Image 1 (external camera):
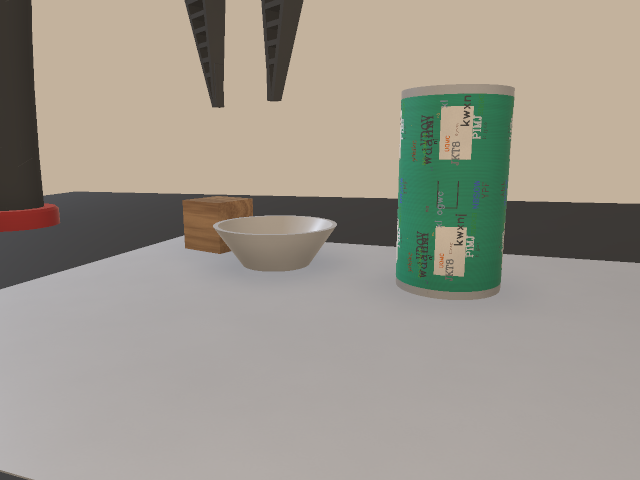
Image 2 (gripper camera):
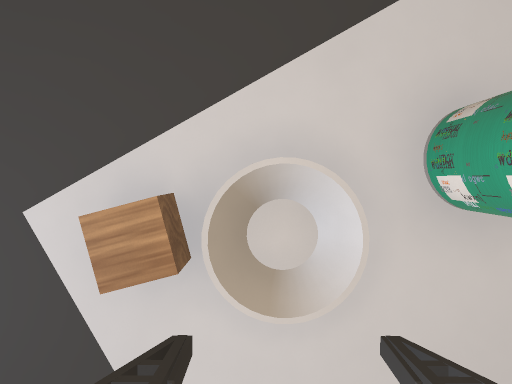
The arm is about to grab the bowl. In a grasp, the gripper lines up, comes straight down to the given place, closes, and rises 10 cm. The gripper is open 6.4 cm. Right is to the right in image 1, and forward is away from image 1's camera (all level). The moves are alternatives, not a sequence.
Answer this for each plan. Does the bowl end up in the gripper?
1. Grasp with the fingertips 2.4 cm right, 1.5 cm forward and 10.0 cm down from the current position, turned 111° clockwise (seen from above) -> No.
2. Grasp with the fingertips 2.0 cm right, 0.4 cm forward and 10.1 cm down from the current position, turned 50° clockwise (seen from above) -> No.
